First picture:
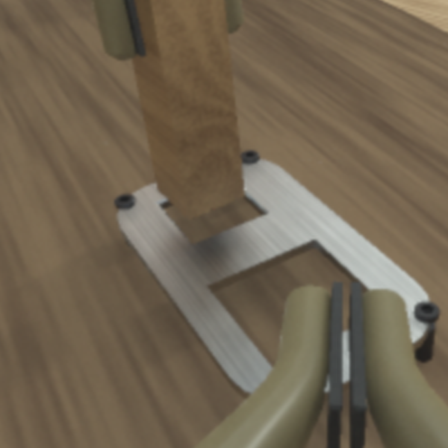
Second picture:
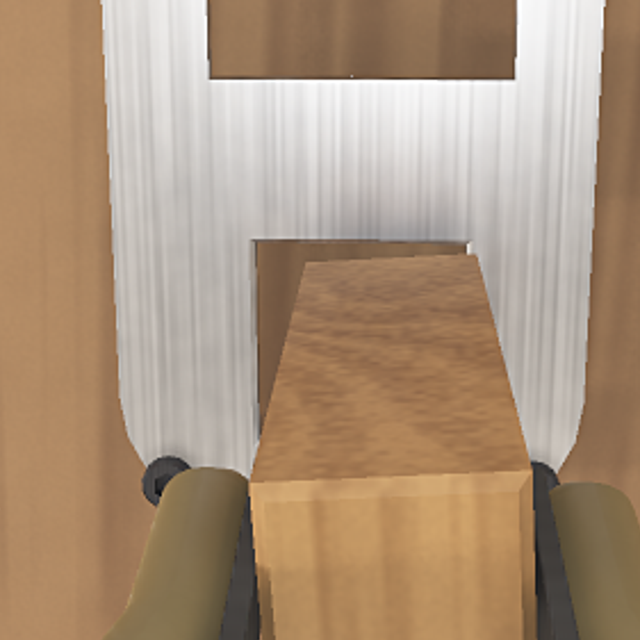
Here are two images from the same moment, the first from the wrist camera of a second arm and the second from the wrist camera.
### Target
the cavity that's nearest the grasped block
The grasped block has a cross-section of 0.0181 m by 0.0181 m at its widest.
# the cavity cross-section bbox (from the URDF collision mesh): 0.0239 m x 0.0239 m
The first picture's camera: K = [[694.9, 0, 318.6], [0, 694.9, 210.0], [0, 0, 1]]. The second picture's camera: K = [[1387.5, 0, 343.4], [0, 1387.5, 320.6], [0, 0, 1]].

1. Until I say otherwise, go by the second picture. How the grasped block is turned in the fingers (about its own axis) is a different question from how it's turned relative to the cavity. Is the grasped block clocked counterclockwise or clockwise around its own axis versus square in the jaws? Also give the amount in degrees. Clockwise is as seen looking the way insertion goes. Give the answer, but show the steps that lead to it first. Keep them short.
Across its tip, its midline runs from (321, 340) to (470, 333)
Square in the fingers, that would run from (321, 334) to (470, 340)
So it's rolled about 5° counterclockwise
Answer: 5 deg counterclockwise

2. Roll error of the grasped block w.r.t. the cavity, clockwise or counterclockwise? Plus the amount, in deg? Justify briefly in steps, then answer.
Across its tip, its midline runs from (321, 340) to (470, 333)
Matched to the cavity, that would run from (321, 336) to (470, 338)
So it's rolled about 4° counterclockwise
Answer: 4 deg counterclockwise

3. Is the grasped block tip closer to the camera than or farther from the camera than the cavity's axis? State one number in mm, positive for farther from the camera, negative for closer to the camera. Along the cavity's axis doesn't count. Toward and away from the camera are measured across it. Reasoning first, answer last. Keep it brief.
The second picture: tip at (395, 337), cavity at (360, 346)
The first picture: tip at (201, 195), cavity at (211, 207)
Let g be the gap along the axis, d the offset away from the second picture's camera, and s the offset to the right in the second picture
s ≈ 3.9 mm
In the second picture it looks -1.3 mm out along the axis: 0.29 g + 0.96 d - 0.04 s = -1.3
In the first picture it looks 3.8 mm out along the axis: 0.82 g + 0.54 d - 0.2 s = 3.8
Solving: g = 8.0 mm, d = -3.6 mm
Answer: -3.6

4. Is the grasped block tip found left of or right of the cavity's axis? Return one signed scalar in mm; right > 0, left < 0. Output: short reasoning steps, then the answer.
Tip at (395, 337), cavity at (360, 346)
Gap along the axis ≈ 8.0 mm
Pushed straight in, it lands at (395, 317)
Its miss has a component of 34.0 px right
Scale that way ≈ 8.75 px/mm
Offset = 34.0 / 8.75 = 3.9 mm
Answer: 3.9

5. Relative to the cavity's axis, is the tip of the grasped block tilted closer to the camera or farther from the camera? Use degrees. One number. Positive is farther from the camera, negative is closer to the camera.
0
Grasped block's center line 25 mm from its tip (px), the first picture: (189, 117)
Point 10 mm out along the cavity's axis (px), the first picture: (207, 179)
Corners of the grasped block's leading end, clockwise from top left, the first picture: (162, 193), (211, 173), (240, 197), (190, 219)
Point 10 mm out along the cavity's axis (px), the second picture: (358, 373)
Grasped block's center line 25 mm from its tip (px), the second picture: (395, 415)
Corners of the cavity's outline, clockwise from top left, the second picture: (254, 243), (467, 245), (461, 445), (258, 442)
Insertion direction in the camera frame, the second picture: [0.03, -0.27, 0.96]
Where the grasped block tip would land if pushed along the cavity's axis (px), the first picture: (204, 217)
